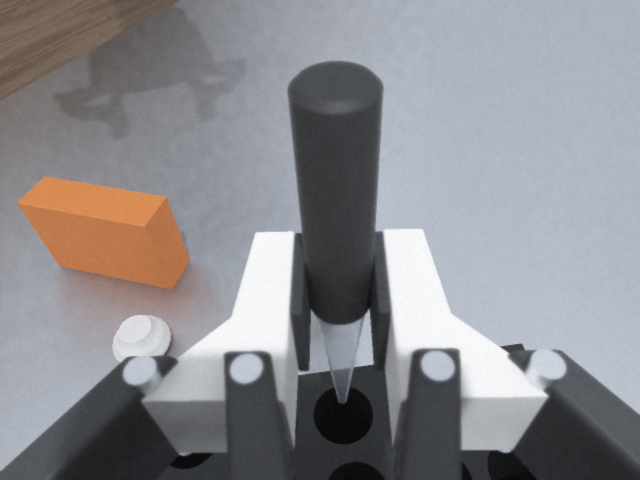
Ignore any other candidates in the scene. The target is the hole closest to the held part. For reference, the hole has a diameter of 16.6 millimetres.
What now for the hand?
It's lined up and straight, so guide it straight in.
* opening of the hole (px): (343, 414)
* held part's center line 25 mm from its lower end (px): (341, 351)
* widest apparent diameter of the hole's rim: 60 px
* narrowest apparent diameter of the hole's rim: 58 px
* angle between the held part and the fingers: 90 degrees
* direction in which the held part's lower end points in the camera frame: [0.04, 0.69, 0.72]
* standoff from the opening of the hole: 8.9 mm
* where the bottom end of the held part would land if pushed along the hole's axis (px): (342, 413)
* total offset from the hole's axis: 0.2 mm
